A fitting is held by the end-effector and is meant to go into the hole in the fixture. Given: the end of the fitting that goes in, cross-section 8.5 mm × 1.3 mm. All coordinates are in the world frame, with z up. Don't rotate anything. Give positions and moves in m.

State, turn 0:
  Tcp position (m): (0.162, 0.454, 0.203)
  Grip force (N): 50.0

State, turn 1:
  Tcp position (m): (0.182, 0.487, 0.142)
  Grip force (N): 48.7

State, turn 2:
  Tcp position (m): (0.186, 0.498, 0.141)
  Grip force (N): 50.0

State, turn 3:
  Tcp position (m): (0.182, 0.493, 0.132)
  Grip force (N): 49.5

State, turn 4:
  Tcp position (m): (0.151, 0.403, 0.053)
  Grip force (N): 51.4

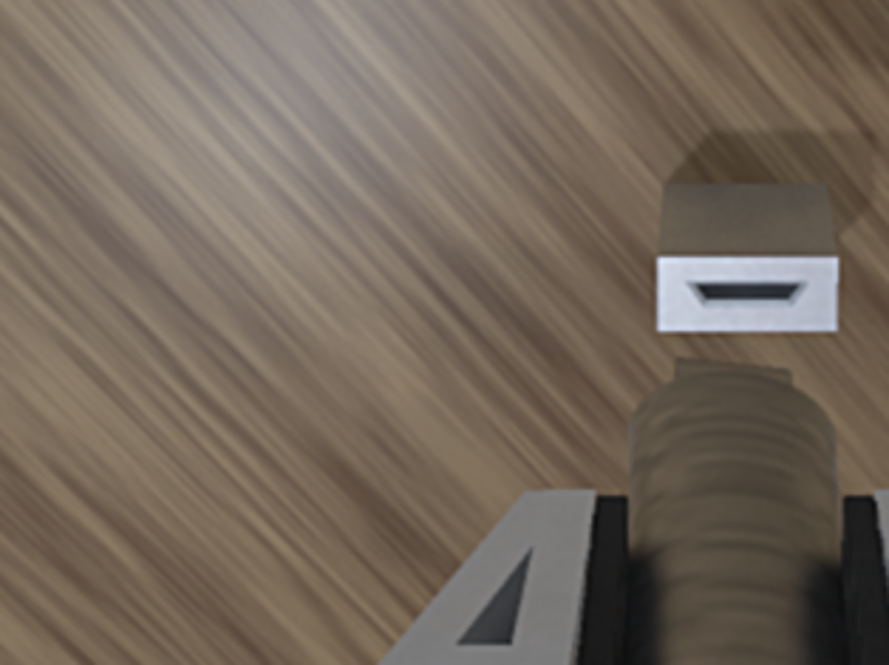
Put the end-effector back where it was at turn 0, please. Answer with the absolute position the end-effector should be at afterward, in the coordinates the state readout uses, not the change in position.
(0.162, 0.454, 0.203)
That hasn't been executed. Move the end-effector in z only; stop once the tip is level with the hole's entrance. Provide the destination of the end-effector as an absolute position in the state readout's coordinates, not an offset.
(0.151, 0.403, 0.035)
